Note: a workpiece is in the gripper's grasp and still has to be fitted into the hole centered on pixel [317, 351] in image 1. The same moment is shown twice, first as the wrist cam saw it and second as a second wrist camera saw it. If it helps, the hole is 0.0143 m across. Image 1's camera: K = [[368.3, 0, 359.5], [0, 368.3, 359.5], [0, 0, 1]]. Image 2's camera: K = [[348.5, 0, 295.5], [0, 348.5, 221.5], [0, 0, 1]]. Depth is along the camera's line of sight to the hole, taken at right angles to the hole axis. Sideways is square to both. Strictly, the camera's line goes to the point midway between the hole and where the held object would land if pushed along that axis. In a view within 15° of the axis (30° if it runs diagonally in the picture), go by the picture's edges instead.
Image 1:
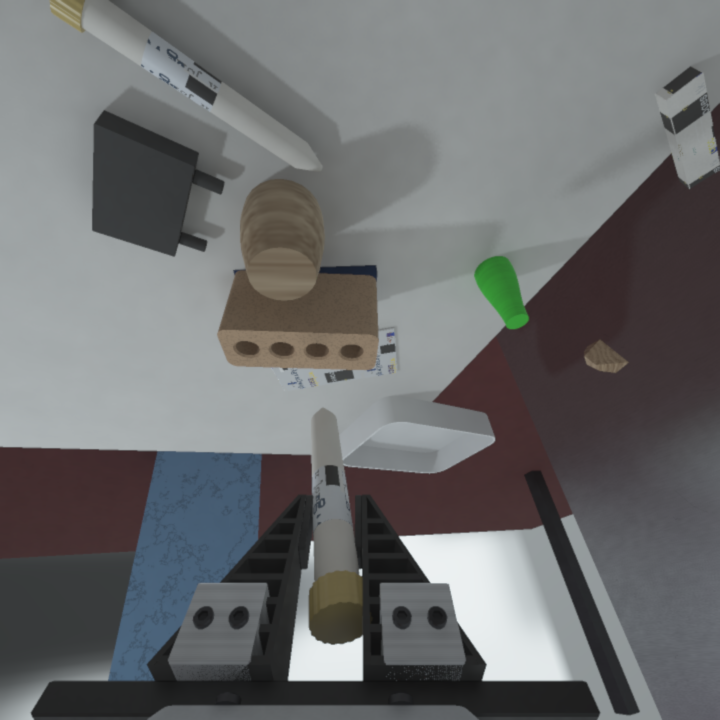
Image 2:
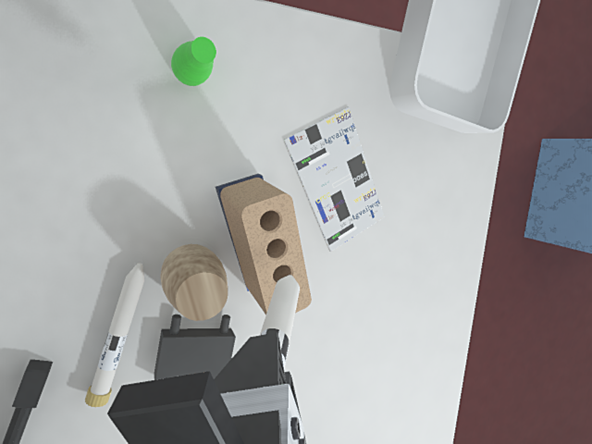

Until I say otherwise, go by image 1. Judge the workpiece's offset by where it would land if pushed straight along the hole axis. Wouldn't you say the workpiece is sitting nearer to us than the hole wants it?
Yes
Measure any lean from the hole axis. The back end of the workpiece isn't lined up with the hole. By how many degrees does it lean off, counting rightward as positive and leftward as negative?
+4°
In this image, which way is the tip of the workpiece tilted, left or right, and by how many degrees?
Left, 4 degrees
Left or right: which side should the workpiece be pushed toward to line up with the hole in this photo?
left
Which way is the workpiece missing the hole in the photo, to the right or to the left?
It's missing it to the right.
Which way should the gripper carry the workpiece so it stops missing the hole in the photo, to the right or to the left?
It should carry it to the left.
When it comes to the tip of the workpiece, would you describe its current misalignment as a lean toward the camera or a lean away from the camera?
Away
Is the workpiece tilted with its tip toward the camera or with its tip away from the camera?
It's tilted 33° with its tip away from the camera.
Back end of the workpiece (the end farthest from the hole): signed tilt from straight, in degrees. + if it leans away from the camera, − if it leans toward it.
-33°
